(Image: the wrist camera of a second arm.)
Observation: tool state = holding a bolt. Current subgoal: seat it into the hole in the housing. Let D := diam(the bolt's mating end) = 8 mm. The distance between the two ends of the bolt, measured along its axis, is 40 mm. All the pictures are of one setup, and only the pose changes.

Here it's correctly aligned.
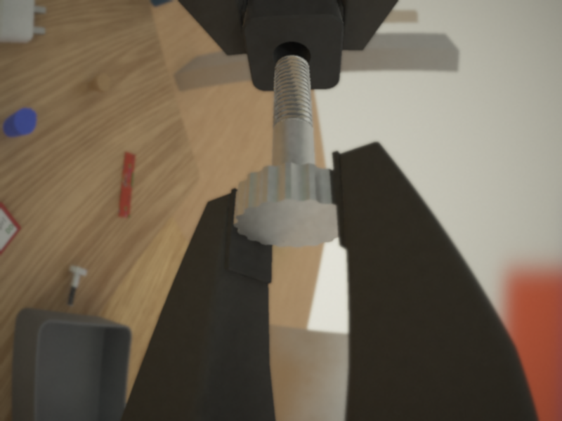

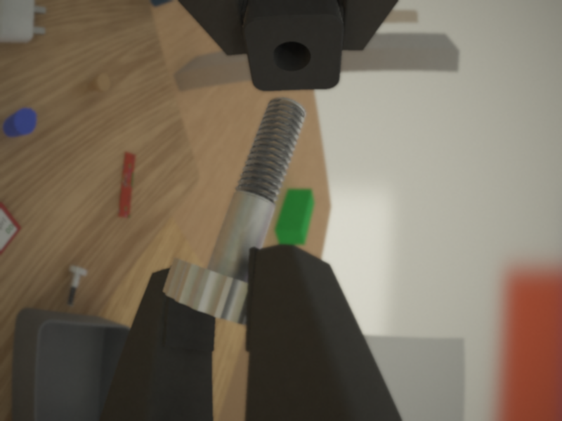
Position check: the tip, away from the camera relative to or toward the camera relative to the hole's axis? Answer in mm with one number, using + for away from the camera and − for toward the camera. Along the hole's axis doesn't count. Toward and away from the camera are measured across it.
-1.6
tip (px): (287, 108)
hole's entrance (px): (291, 56)
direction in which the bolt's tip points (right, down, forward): [0.30, -0.92, 0.24]
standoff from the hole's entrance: 19.5 mm

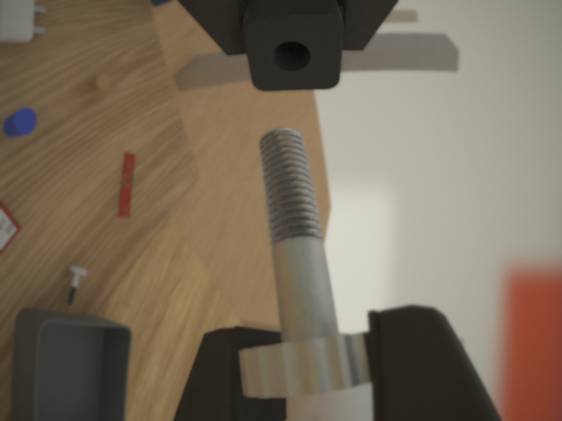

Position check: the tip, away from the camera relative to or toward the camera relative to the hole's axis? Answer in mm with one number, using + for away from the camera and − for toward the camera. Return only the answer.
-3.1
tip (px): (281, 141)
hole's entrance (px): (291, 56)
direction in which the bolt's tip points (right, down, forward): [-0.12, -0.88, 0.45]
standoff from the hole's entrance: 29.0 mm

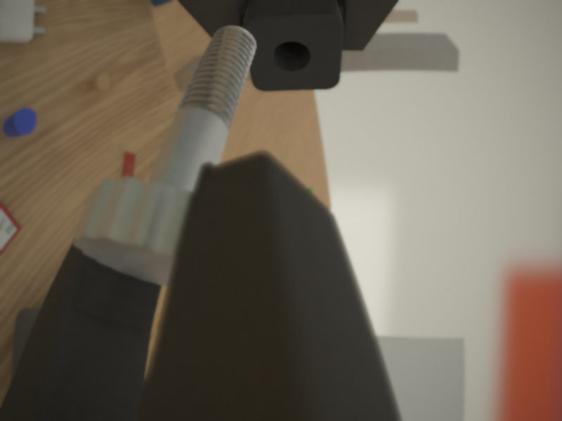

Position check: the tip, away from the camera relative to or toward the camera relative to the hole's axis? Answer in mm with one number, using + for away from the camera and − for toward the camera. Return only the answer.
-14.6
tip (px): (234, 43)
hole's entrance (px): (291, 56)
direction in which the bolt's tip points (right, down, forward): [0.14, -0.89, 0.43]
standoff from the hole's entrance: 16.8 mm
